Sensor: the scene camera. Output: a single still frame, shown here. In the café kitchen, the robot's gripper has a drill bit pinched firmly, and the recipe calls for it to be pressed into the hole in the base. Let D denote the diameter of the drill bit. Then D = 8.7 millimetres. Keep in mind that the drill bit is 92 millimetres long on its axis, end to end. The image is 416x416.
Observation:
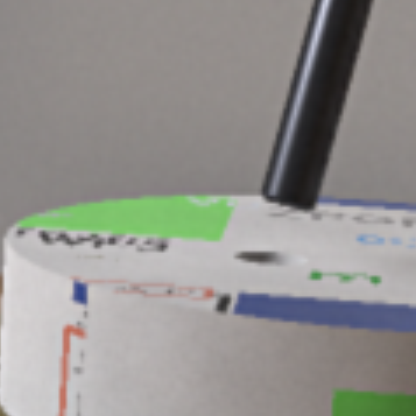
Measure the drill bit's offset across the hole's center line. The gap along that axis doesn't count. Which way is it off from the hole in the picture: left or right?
Right

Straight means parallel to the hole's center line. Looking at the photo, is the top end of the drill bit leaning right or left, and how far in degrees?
Right, 11°

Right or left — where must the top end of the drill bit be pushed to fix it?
It must be pushed to the left.

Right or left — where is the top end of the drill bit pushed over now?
It is pushed over to the right.

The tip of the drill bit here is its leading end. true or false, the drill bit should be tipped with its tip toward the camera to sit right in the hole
false

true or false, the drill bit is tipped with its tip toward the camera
true
